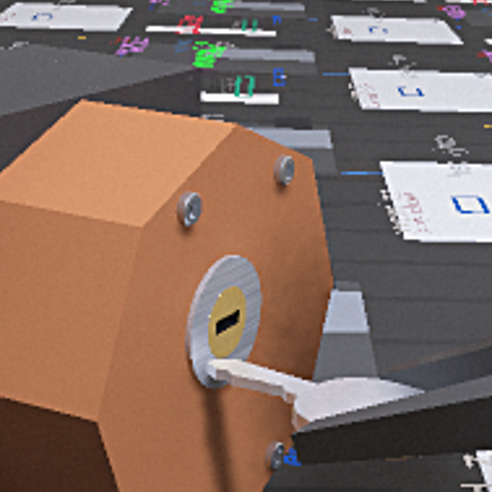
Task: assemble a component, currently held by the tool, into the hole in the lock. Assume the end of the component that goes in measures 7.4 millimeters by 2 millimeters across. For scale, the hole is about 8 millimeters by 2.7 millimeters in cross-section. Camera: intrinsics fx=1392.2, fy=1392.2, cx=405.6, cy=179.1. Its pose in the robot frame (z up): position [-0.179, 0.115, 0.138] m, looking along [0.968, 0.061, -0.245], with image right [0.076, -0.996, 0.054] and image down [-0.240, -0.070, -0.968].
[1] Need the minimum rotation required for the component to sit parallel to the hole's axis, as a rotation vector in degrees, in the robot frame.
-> [-2, 1, 4]
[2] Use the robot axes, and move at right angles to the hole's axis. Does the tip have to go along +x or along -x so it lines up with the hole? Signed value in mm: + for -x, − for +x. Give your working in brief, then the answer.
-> Move down in the image ≈ -8.3 mm, along [-0.39, 0.14, -0.91]
Move farther from the camera ≈ 2.7 mm, along [0.86, -0.31, -0.41]
x: -8.3 × -0.39 + 2.7 × 0.86 = 5.6 mm
So: -5.6
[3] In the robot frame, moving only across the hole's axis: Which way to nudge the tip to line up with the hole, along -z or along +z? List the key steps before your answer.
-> Move down in the image ≈ -8.3 mm, along [-0.39, 0.14, -0.91]
Move farther from the camera ≈ 2.7 mm, along [0.86, -0.31, -0.41]
z: -8.3 × -0.91 + 2.7 × -0.41 = 6.4 mm
So: +z
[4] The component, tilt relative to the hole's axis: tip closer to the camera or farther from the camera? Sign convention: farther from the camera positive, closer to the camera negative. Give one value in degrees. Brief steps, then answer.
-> If it were straight, the component would be seen about 61° from end-on
It's seen about 58° from end-on
Its back end leans 61 - 58 = 3° closer to the camera, so its tip points farther from the camera
So: 3
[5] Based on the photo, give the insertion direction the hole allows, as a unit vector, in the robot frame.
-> [0.34, 0.94, 0.00]
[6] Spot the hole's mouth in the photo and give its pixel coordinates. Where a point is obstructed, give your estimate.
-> (227, 322)
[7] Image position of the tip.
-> (210, 365)
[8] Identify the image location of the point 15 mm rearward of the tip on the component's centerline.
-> (280, 387)
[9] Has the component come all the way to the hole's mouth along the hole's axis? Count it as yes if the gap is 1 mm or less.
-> yes
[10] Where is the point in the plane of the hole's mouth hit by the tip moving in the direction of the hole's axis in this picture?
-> (209, 365)
